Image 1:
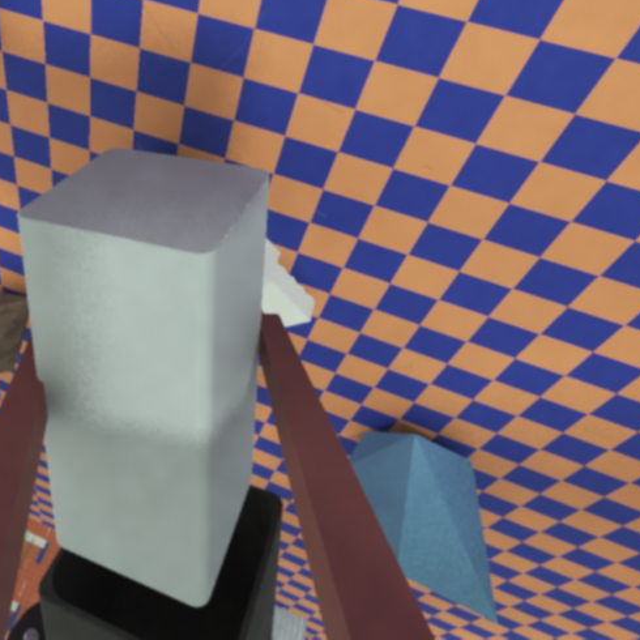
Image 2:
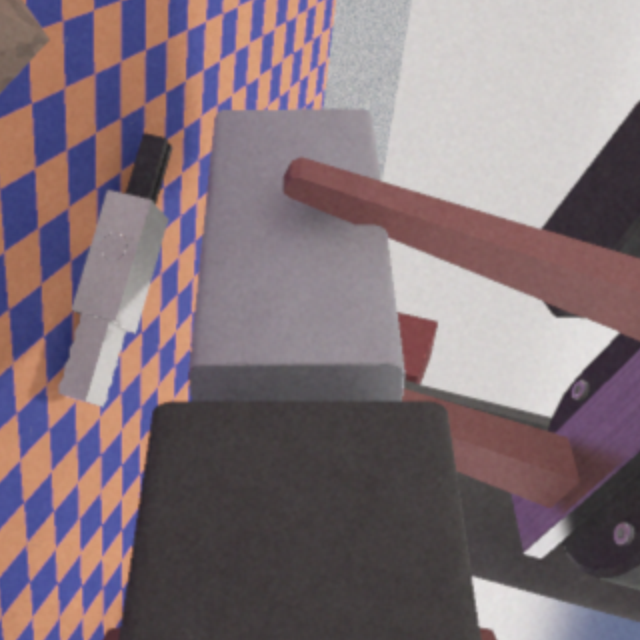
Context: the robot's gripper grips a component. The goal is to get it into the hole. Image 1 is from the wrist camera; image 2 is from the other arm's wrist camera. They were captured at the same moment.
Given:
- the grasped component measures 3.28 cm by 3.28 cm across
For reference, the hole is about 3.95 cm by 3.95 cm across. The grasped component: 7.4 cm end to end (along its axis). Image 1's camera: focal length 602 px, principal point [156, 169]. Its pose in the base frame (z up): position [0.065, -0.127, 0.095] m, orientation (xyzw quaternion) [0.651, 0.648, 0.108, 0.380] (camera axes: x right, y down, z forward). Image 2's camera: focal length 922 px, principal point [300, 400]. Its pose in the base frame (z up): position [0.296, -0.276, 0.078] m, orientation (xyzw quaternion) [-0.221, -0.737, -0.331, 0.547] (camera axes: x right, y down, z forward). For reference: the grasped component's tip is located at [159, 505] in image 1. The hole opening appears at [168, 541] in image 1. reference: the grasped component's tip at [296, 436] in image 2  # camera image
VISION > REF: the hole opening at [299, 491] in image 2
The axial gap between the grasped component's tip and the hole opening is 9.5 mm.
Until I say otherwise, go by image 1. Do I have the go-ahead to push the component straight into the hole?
Yes. It's lined up and straight, so guide it straight in.

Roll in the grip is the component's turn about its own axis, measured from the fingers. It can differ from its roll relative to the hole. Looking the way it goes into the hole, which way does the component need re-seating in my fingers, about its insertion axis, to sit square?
Counterclockwise

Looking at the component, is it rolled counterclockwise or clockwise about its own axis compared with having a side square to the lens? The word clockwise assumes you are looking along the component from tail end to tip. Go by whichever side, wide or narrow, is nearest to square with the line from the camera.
clockwise
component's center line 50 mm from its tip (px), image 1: [154, 310]
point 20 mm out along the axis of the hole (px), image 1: [166, 475]
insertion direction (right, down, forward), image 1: [0.02, 0.92, 0.39]
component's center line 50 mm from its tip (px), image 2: [294, 246]
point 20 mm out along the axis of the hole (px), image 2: [299, 398]
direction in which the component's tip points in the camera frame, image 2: [0.01, 0.73, -0.68]
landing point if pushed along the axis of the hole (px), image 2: [296, 482]
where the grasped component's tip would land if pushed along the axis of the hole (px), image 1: [159, 535]

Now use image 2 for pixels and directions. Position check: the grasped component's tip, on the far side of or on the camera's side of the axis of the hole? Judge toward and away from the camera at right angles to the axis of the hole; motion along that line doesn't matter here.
camera's side

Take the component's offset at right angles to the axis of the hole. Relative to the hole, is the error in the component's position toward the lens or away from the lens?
Toward the lens
